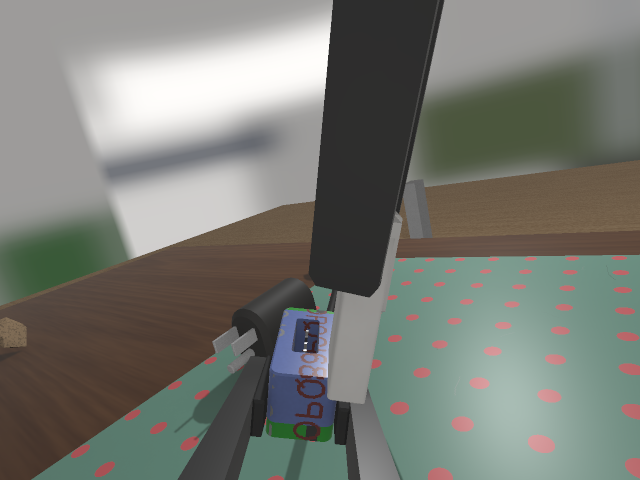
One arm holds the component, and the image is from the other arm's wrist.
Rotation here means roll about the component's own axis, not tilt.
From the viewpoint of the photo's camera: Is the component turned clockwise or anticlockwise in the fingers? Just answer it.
anticlockwise

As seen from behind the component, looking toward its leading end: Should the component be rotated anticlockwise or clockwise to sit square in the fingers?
clockwise
